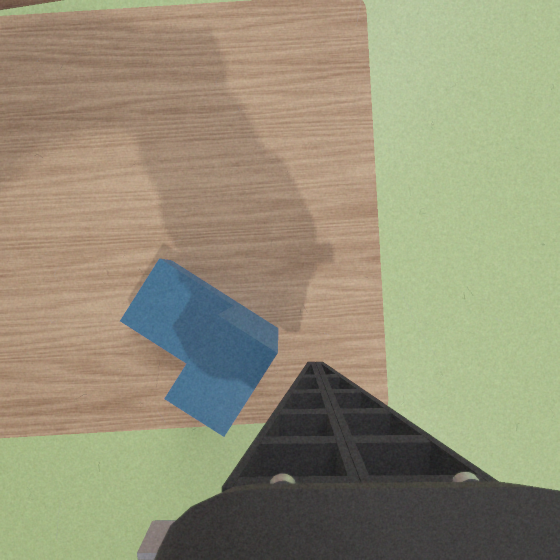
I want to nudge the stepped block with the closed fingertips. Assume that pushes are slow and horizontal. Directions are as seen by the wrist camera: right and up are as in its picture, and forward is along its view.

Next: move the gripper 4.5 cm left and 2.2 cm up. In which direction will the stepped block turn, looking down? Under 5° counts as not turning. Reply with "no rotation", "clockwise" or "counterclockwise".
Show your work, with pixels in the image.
The push goes from (315, 373) to (225, 330).
In the image, it goes mostly left.
The center of mass is at (213, 339). Projected to the push's height, it's at (207, 345).
The push's line passes above the center of mass.
Pushing left, above the center of mass, turns it counterclockwise.
Answer: counterclockwise
